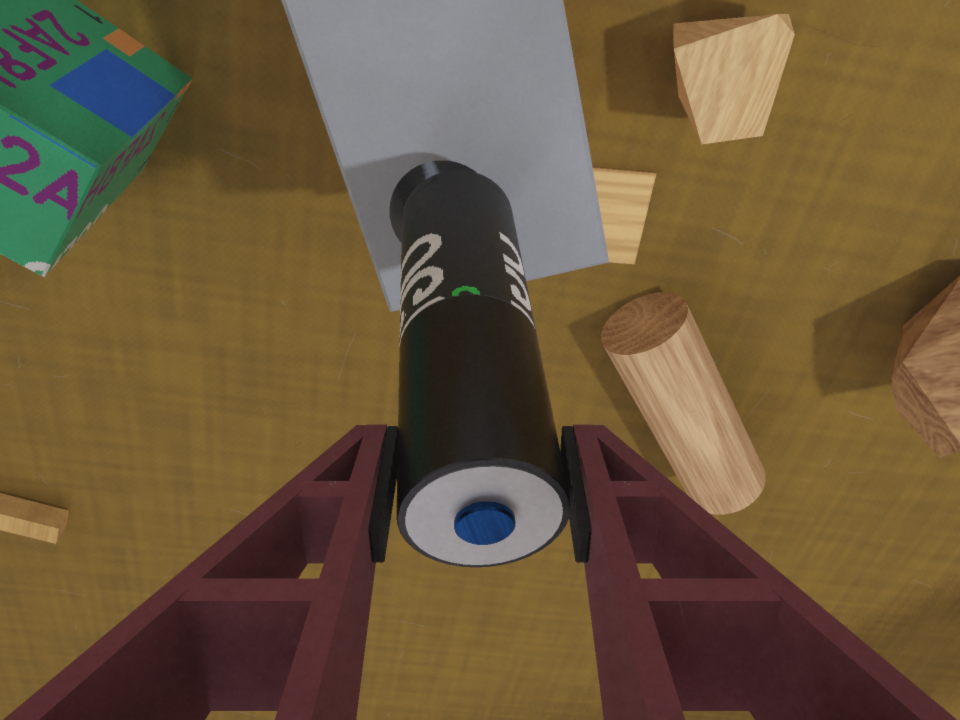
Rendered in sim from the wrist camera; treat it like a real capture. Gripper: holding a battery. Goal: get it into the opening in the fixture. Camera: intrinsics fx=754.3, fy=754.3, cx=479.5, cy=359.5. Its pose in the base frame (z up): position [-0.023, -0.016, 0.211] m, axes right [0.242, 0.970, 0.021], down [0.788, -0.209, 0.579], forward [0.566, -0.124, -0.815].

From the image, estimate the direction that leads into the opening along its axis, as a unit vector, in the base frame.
[0.09, 0.00, -1.00]
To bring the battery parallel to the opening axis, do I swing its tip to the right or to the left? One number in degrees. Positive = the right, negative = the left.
5
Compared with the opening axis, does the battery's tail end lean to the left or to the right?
right
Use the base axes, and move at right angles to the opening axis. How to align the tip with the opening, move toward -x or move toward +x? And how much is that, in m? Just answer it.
+x, 0.0010 m
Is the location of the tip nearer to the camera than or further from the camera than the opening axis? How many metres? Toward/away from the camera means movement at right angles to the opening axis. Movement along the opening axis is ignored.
nearer, 0.0021 m
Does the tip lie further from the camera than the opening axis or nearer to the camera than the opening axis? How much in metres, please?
nearer, 0.0021 m
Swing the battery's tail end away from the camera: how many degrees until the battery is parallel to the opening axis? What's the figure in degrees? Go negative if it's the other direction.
-10
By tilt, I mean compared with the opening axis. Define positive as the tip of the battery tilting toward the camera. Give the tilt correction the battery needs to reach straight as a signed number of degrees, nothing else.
-10
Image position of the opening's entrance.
x=443, y=213
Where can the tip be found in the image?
x=457, y=220
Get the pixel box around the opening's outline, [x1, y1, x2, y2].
[389, 160, 496, 263]
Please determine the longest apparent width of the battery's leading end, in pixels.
110 px
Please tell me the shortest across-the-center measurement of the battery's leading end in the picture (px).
96 px
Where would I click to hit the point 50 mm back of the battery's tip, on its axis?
x=473, y=403
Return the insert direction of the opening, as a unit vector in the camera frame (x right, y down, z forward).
[0.00, -0.51, 0.86]
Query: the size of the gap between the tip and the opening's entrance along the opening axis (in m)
0.0084 m
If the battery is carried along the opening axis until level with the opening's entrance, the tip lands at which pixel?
x=458, y=205
